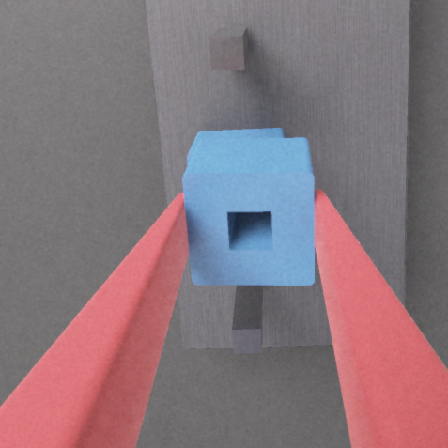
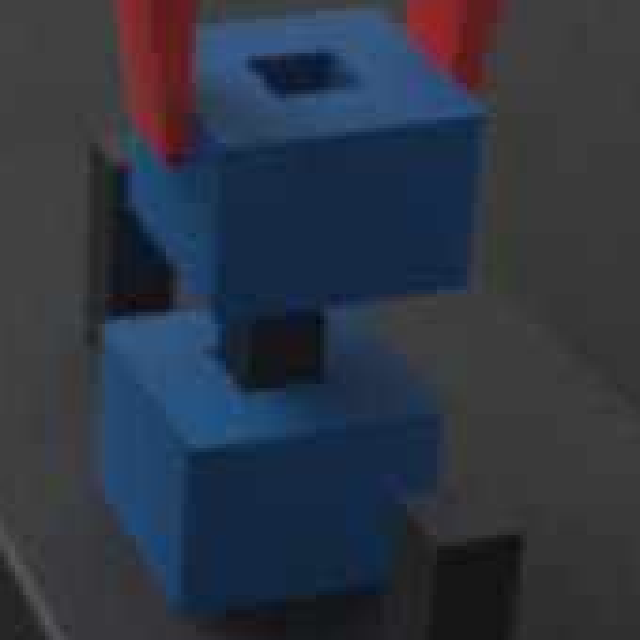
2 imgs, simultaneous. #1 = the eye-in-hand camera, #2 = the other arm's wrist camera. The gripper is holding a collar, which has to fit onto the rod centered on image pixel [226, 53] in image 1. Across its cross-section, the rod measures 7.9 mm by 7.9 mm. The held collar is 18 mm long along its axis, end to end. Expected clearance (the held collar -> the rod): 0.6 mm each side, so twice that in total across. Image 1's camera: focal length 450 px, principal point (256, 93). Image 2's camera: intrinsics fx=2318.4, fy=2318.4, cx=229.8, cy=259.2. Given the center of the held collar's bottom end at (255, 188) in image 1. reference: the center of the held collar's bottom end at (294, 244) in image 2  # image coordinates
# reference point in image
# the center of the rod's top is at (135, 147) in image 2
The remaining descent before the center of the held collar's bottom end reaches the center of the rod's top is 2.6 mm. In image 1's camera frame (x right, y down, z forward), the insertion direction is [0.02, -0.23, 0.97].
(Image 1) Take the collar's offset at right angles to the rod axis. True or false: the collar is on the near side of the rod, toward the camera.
False

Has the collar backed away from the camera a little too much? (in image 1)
Yes

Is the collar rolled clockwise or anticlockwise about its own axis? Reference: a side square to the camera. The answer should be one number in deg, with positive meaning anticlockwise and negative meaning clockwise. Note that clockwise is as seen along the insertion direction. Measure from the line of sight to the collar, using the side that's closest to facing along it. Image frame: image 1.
9

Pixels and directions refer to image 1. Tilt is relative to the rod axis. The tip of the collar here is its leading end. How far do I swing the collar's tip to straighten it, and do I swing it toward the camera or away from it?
3°, away from the camera

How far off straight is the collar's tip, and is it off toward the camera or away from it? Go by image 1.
3°, toward the camera

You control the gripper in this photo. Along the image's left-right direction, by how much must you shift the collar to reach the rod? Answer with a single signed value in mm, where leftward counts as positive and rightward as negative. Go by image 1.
+12.5 mm

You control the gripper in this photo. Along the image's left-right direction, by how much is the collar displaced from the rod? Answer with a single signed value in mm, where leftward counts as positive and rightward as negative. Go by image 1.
-12.5 mm

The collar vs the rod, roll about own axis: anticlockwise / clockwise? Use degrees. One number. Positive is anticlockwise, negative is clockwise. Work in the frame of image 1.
-1
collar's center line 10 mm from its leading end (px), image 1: (252, 209)
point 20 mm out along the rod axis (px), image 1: (218, 68)
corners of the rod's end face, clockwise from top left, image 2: (90, 137), (157, 131), (181, 157), (113, 164)
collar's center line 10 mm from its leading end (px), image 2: (299, 153)
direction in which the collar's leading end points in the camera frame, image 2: [-0.04, 0.88, 0.48]
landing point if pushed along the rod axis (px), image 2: (293, 268)
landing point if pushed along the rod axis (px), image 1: (255, 183)

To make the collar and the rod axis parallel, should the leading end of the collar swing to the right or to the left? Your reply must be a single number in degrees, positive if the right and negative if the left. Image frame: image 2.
-1
